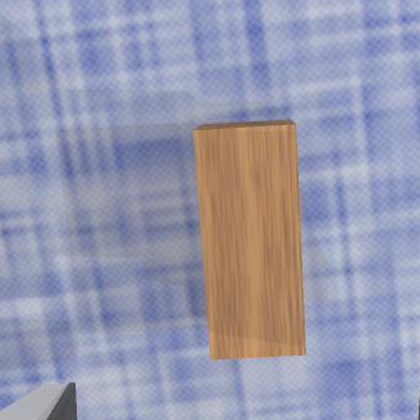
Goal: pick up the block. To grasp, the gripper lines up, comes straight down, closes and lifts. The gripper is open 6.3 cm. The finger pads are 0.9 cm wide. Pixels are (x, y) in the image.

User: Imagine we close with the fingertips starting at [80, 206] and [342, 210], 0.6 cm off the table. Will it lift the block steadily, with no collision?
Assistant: Yes
